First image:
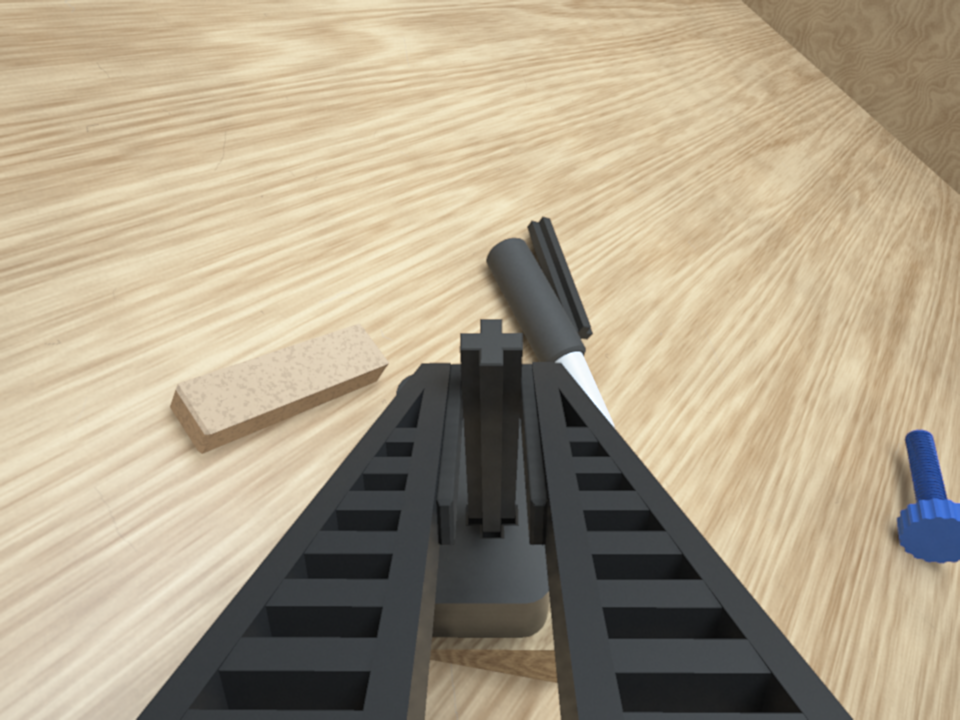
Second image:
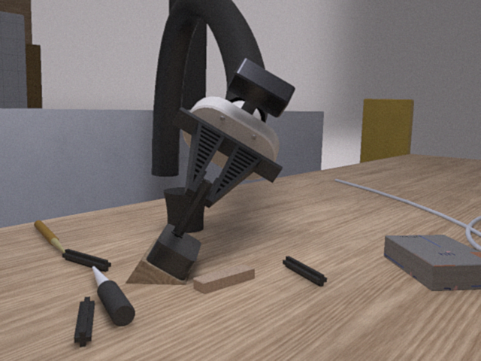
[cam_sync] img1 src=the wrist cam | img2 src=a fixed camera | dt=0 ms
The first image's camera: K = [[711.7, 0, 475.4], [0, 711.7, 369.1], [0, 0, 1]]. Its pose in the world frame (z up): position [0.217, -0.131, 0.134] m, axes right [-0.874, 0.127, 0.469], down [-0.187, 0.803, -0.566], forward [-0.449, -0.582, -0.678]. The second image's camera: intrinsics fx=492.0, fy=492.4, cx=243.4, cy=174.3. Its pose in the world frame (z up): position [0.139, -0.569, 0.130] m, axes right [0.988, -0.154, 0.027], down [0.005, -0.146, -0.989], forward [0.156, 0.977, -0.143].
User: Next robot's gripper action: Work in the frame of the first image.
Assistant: It's lined up and straight, so slide it straight in.
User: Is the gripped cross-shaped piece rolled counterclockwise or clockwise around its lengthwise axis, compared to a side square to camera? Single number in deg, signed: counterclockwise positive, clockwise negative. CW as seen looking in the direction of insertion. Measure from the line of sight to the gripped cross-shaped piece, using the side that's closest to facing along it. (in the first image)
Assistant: 0
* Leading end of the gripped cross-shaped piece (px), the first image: (491, 511)
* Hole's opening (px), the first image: (491, 514)
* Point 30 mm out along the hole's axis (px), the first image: (491, 424)
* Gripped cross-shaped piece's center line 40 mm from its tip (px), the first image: (491, 378)
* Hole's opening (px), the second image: (176, 234)
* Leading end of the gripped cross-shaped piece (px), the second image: (177, 233)
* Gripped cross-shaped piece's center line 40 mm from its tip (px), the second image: (203, 190)
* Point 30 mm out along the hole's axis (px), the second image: (195, 202)
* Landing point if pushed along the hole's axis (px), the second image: (176, 235)
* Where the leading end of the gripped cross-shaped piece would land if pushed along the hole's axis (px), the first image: (491, 514)
